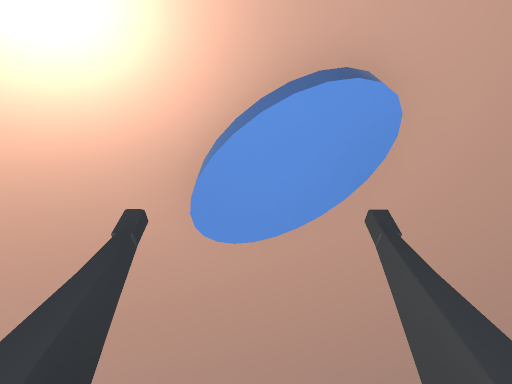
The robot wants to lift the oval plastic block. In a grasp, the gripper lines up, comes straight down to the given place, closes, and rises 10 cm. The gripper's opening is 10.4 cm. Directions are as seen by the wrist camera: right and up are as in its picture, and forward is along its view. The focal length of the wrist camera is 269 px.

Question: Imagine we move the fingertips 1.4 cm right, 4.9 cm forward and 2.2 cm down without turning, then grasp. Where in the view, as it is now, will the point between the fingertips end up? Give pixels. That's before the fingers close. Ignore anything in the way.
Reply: [278, 242]

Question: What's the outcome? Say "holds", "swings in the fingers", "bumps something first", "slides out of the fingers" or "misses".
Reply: misses
